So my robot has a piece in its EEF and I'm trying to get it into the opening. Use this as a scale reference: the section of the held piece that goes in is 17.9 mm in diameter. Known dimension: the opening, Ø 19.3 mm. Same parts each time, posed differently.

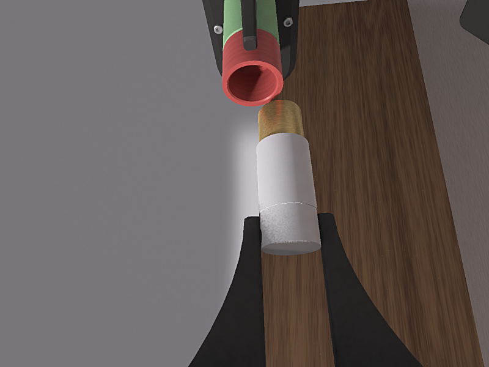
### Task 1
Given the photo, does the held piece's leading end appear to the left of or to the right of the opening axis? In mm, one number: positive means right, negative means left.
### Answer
10.1
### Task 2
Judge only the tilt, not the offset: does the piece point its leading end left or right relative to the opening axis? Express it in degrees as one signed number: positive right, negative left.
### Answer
0
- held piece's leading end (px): (279, 113)

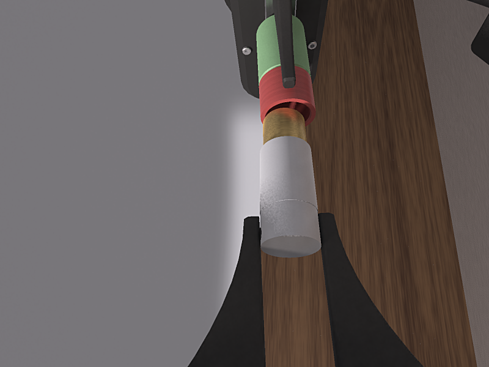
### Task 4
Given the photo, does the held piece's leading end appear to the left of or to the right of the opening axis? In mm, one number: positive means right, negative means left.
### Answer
-2.1
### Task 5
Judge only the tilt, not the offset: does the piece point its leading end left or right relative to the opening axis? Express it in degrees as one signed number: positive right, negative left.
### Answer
1
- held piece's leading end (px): (283, 122)

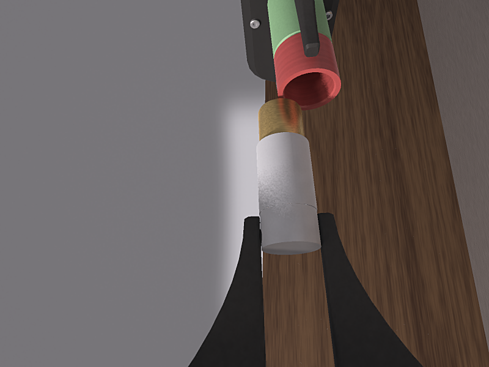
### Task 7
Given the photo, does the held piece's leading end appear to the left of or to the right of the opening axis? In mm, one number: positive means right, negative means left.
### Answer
-12.6
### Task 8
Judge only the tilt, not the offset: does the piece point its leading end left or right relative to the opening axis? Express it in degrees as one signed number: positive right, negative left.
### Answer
1
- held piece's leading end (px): (279, 111)
